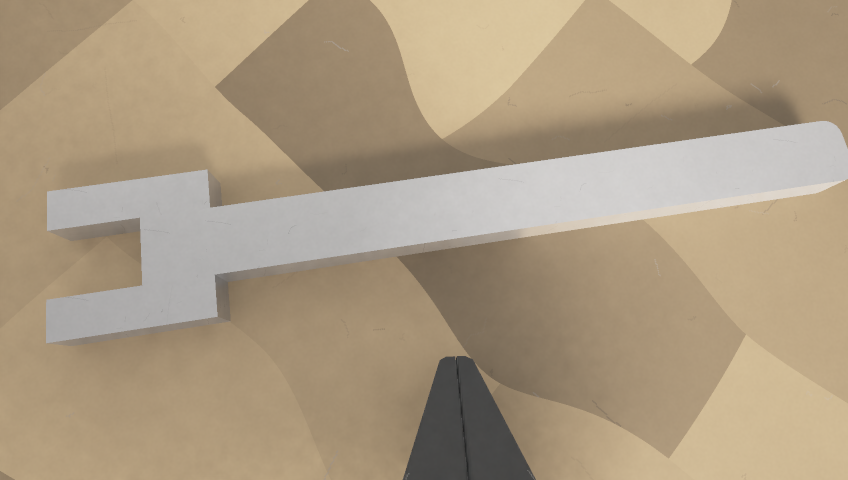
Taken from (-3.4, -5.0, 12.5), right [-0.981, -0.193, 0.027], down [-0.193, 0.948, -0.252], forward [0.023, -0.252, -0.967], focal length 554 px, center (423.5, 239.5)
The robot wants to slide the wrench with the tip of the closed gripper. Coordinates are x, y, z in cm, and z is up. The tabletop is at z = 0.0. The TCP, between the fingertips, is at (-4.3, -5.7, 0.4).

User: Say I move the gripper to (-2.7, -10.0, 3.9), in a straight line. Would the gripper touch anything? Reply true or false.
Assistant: false
